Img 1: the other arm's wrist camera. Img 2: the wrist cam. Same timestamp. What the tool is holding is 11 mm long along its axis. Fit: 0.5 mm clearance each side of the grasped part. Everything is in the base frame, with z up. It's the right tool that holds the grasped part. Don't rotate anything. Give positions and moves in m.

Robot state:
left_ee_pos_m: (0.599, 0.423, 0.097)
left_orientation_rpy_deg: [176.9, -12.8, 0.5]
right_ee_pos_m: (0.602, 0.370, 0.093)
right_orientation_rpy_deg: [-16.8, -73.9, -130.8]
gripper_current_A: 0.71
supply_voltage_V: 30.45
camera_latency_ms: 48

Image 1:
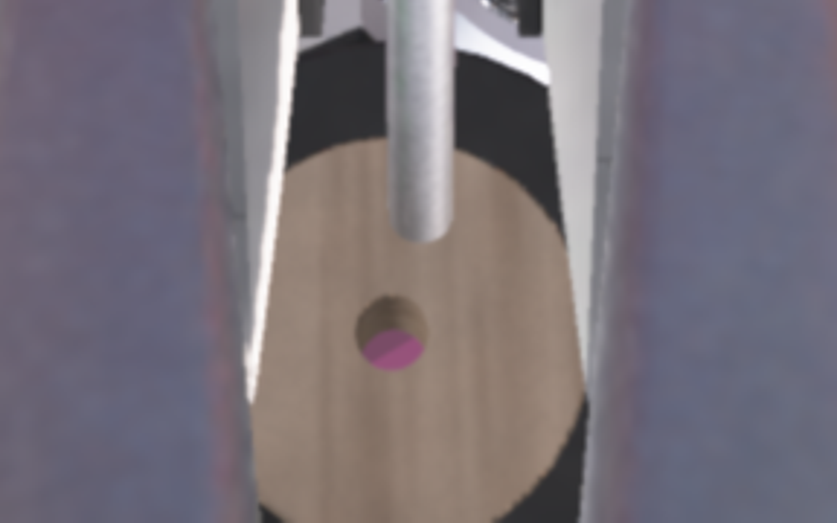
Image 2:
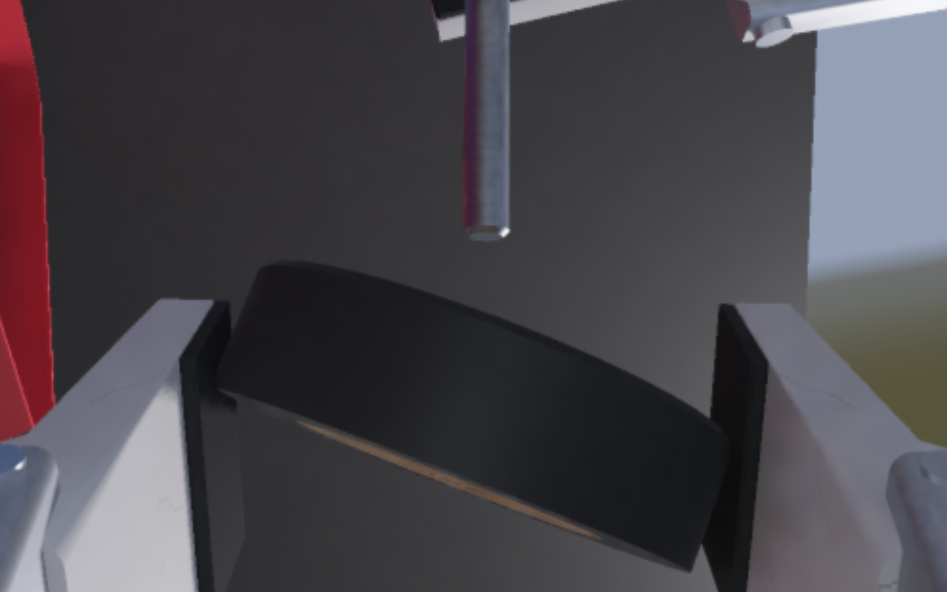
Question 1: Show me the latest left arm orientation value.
[176.9, -12.8, 0.5]
